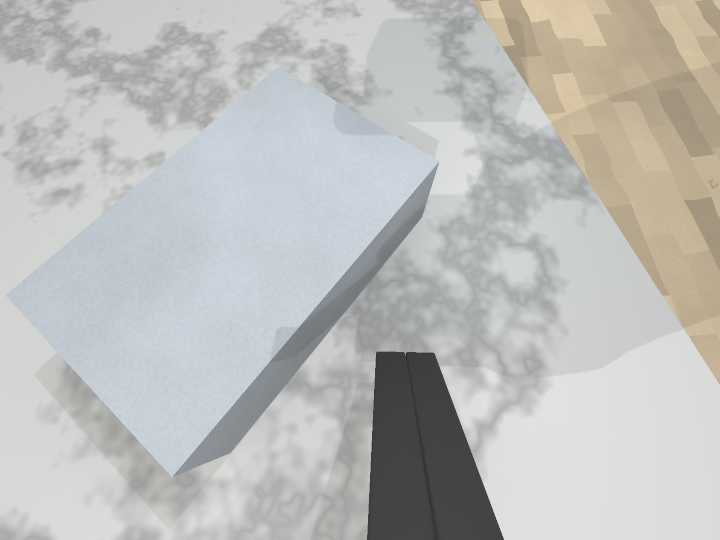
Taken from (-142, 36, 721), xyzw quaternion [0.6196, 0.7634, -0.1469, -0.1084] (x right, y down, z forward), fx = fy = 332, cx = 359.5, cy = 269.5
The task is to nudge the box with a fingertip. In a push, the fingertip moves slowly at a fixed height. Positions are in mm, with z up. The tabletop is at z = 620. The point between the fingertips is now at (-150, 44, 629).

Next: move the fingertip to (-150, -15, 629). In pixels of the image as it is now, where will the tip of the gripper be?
(193, 326)

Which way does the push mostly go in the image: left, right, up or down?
left

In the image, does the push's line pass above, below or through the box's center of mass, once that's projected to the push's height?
Below it

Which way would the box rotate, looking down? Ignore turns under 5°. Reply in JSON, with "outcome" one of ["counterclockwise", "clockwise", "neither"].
{"outcome": "clockwise"}
